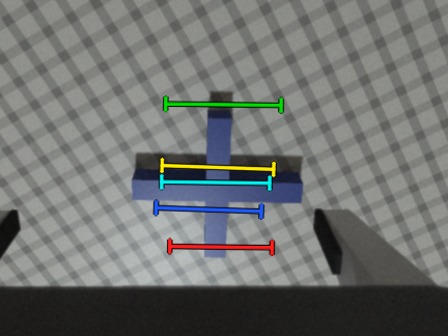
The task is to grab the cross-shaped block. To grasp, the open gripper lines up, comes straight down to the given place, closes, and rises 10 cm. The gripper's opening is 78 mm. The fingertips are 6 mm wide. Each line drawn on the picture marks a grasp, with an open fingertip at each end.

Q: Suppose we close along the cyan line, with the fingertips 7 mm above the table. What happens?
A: A finger hits the cross-shaped block on the way in.
